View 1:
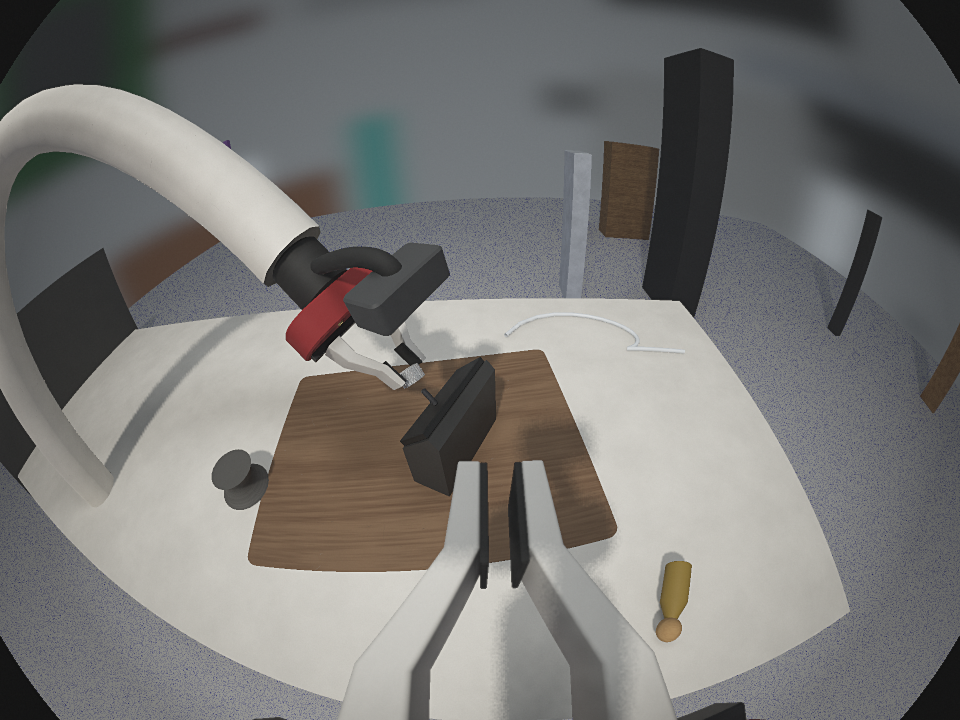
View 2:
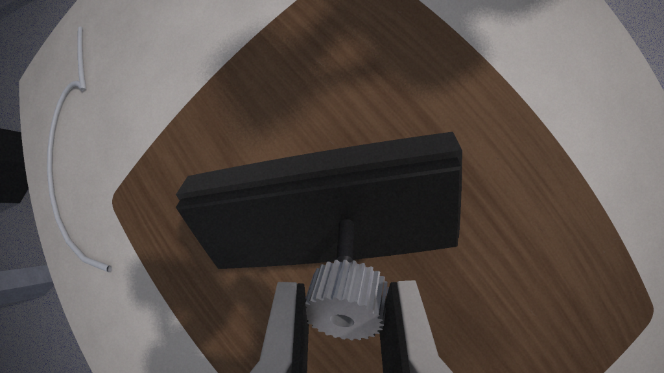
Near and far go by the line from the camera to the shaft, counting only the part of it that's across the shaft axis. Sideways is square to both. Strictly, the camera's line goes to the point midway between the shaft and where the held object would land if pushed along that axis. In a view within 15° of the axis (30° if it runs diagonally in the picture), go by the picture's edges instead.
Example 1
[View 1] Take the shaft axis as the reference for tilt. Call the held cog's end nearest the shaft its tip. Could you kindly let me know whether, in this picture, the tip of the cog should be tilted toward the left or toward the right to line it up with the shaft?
The tip should be tilted toward the right.

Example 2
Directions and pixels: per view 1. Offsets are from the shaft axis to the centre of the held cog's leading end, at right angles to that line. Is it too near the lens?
Yes

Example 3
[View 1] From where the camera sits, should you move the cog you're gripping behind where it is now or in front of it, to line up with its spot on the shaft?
Behind

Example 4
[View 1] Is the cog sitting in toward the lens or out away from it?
in
